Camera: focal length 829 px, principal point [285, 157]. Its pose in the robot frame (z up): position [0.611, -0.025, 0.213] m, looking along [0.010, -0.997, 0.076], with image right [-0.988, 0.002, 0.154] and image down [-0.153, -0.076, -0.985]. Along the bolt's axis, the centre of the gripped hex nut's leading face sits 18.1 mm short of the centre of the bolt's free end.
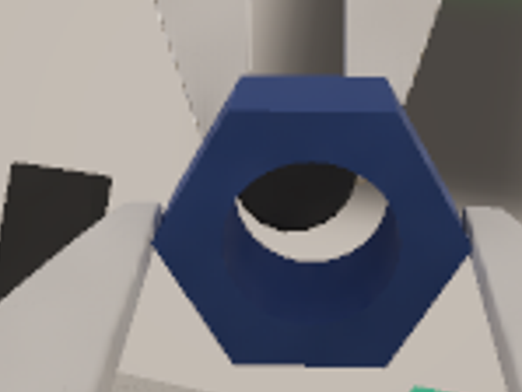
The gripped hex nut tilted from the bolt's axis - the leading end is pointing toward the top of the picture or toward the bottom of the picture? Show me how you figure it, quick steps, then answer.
Leading end at [311, 192]
20 mm back along its center line: [310, 244]
If it were straight, that would be at [314, 199]
The difference has a component of 45.9 px toward the bottom of the picture
At about 7.27 px/mm, that's 45.9 / 7.27 = 6.3 mm
Its back end leans asin(6.3 / 20) = 18° that way, so its leading end points toward the top of the picture
Answer: up
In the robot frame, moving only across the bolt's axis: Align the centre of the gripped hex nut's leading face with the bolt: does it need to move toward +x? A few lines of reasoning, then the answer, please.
Move to the right ≈ -2.9 mm, along [-0.99, 0.01, 0.15]
Move toward the bottom of the picture ≈ -3.4 mm, along [-0.15, -0.09, -0.98]
x: -2.9 × -0.99 + -3.4 × -0.15 = 3.4 mm
Answer: yes
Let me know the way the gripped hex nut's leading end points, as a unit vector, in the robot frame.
[0.02, -0.92, 0.40]
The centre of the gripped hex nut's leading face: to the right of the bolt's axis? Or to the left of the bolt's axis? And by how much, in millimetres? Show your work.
Leading end at [311, 192], bolt at [294, 168]
Gap along the axis ≈ 18.1 mm
Pushed straight on, it lands at [309, 187]
Its miss has a component of 15.6 px to the right
Scale that way ≈ 5.47 px/mm
Offset = 15.6 / 5.47 = 2.9 mm
Answer: right, 2.9 mm
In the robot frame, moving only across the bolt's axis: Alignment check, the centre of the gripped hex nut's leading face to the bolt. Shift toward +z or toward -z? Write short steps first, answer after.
Move to the right ≈ -2.9 mm, along [-0.99, 0.01, 0.15]
Move toward the bottom of the picture ≈ -3.4 mm, along [-0.15, -0.09, -0.98]
z: -2.9 × 0.15 + -3.4 × -0.98 = 2.9 mm
Answer: +z
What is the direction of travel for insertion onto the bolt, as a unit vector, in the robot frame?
[0.00, -1.00, 0.09]
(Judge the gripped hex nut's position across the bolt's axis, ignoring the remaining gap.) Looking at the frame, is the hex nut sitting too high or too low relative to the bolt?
Too low
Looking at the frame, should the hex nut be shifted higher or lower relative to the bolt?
Higher
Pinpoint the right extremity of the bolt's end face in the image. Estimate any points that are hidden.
[353, 168]
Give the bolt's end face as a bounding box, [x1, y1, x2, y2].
[235, 109, 353, 227]
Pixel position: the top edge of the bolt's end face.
[294, 109]
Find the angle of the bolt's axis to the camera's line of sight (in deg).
1 degree
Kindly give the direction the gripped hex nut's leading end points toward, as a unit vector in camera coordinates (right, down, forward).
[0.04, -0.33, 0.94]
